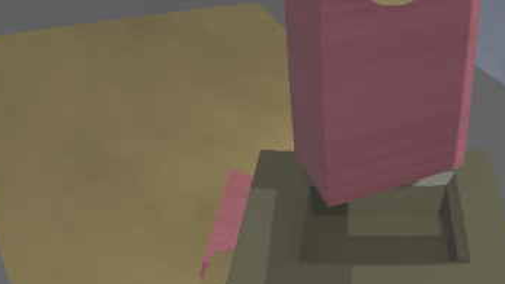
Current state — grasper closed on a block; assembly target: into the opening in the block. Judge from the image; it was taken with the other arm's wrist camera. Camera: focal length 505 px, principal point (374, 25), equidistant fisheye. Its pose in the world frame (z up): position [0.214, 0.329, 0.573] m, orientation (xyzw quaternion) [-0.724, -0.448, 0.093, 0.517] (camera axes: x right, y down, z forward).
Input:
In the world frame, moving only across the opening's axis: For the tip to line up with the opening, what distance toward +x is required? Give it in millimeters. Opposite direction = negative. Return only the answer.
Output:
2

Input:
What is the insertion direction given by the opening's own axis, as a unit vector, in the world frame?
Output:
[0.22, 0.25, -0.94]

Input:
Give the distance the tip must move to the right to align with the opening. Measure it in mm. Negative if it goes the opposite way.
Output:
0

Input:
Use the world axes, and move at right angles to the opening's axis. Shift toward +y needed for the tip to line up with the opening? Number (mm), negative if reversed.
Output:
-1

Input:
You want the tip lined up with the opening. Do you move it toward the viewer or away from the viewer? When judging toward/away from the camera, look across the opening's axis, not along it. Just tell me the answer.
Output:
Toward

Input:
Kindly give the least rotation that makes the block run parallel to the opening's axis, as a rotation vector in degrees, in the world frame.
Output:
[4, 4, 2]

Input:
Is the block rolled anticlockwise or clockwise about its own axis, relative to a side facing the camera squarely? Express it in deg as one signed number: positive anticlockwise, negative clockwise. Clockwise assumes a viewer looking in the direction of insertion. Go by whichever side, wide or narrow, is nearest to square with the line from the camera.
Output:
26.8

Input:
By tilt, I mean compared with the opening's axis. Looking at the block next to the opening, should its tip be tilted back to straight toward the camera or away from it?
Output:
Its tip should be tilted back away from the camera.

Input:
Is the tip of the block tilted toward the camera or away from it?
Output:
toward

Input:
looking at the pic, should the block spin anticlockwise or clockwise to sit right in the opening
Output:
clockwise

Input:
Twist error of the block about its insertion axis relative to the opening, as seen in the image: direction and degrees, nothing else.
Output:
counterclockwise 25.8°

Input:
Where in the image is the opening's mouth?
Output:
(378, 215)

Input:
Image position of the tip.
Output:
(377, 160)

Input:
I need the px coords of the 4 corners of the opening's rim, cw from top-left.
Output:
(308, 178), (447, 178), (459, 255), (297, 255)

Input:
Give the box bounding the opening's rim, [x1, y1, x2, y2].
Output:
[297, 178, 459, 255]

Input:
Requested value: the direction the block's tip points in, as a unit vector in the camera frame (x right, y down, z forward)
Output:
[-0.01, 0.93, 0.36]

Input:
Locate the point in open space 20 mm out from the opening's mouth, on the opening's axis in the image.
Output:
(378, 140)

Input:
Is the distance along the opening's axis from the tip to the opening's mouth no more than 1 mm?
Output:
No

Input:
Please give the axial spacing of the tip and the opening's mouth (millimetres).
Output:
13

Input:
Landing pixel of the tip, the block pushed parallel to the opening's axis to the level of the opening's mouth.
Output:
(377, 207)

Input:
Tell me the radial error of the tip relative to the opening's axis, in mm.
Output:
2
